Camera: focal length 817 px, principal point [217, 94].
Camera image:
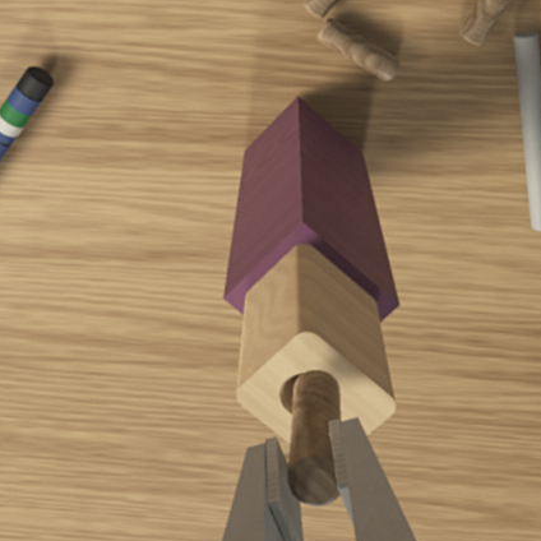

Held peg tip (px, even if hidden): [317, 387]
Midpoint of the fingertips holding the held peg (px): [313, 456]
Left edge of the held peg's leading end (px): [300, 387]
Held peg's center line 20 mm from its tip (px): [316, 441]
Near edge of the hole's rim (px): [306, 374]
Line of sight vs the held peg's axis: 30 degrees
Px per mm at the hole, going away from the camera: 3.8
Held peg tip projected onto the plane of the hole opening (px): [316, 376]
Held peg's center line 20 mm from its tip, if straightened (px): [320, 452]

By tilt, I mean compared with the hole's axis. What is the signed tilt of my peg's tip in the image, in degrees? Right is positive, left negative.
2°

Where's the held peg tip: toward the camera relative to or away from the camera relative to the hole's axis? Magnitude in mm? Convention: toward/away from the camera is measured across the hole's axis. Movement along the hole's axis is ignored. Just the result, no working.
Toward, 5 mm

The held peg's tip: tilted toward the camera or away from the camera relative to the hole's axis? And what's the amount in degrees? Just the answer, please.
Away, 7 degrees
